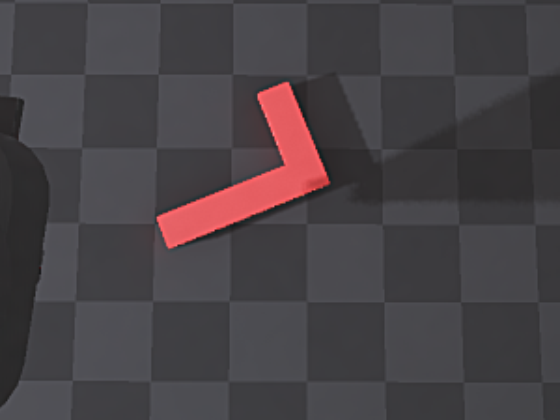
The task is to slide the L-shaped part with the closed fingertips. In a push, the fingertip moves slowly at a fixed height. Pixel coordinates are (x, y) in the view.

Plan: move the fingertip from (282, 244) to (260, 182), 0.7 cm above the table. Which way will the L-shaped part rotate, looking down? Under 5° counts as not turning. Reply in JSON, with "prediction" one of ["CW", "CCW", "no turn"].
{"prediction": "no turn"}

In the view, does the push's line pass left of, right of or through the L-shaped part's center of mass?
Through it

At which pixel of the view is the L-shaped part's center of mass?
(257, 176)

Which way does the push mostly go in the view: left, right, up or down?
up
